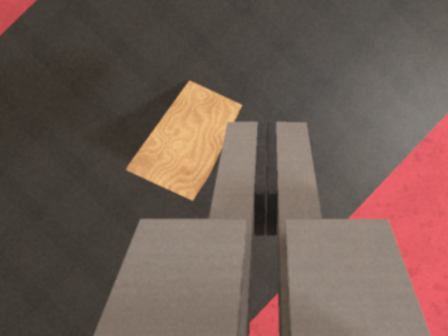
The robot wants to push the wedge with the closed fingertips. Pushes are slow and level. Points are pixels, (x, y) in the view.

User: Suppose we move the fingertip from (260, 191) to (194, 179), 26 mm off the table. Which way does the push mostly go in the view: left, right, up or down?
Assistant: left

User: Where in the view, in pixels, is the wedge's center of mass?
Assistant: (188, 142)

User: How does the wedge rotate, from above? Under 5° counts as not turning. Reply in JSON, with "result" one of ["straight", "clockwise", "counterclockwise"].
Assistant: {"result": "clockwise"}
